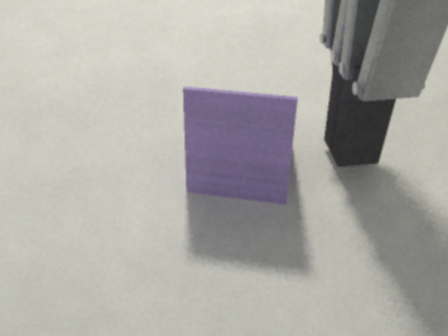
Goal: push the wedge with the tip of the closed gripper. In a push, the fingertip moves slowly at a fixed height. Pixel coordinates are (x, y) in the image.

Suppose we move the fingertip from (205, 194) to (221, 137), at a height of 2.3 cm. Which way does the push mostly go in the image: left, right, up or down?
up

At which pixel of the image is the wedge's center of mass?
(241, 143)

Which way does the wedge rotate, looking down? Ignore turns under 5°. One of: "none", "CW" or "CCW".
CW
